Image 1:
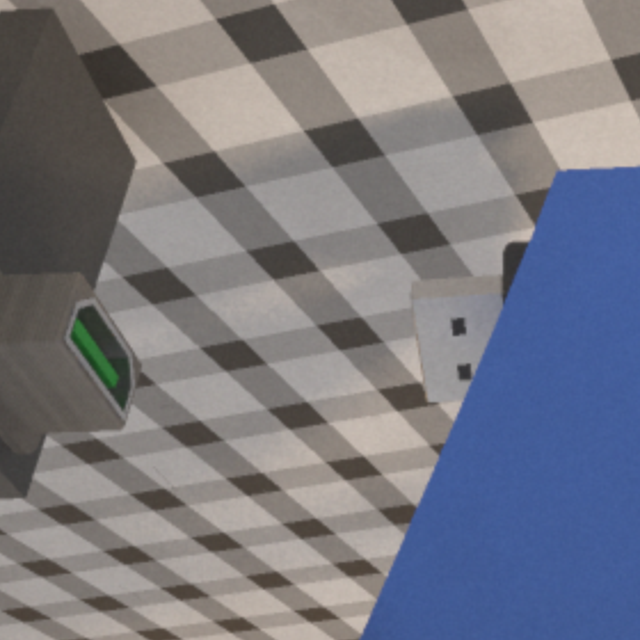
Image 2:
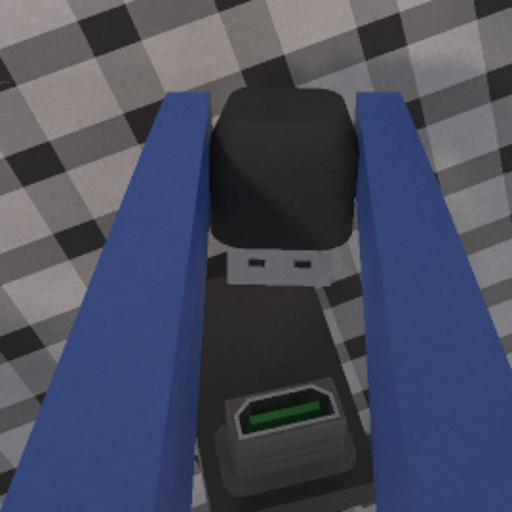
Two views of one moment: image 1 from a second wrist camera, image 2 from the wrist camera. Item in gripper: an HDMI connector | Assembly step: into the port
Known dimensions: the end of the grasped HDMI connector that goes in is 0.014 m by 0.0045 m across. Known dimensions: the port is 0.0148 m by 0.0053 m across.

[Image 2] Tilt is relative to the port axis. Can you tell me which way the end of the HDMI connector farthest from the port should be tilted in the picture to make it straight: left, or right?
Left
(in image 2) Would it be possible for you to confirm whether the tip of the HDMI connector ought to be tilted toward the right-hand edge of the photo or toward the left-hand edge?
It ought to be tilted toward the right-hand edge.
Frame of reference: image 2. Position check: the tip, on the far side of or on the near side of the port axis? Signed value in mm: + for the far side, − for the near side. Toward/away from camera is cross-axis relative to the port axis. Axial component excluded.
0
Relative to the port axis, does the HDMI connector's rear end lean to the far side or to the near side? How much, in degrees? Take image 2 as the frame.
5.1° to the far side
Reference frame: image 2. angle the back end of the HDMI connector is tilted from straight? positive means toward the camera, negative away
-5.1°
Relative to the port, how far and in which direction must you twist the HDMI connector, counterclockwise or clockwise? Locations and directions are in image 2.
Twist it 14.2° counterclockwise.
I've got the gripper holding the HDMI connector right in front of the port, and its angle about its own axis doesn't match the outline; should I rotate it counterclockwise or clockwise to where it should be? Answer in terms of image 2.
Rotate it 14.2° counterclockwise.
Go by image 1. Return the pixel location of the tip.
(419, 336)
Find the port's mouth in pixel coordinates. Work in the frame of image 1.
(104, 353)
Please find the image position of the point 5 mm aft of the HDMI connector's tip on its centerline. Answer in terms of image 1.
(469, 333)
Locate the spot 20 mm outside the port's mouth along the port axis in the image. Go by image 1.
(299, 347)
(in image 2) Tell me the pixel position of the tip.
(278, 274)
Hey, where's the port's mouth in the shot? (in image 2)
(285, 409)
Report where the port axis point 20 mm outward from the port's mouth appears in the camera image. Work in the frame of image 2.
(285, 329)
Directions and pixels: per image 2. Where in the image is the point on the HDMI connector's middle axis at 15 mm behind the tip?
(282, 190)
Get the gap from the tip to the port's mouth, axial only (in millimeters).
32
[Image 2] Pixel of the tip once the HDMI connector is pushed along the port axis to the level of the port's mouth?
(278, 410)
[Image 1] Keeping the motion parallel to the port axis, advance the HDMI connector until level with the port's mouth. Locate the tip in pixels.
(100, 347)
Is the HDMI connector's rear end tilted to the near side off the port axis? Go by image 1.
no
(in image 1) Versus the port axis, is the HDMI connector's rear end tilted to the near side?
no
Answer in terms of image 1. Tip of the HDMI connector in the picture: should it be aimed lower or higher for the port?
higher
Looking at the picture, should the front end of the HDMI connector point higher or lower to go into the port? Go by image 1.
higher
